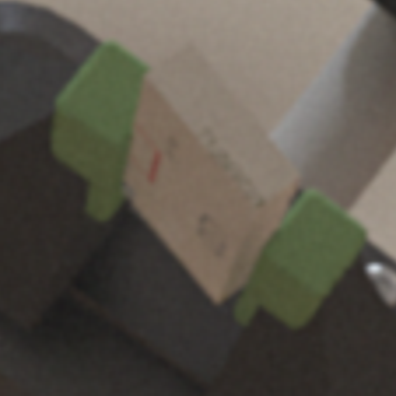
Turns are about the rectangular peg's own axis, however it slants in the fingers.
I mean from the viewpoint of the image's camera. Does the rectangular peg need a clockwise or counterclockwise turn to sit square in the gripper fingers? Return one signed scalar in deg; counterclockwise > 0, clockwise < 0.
15
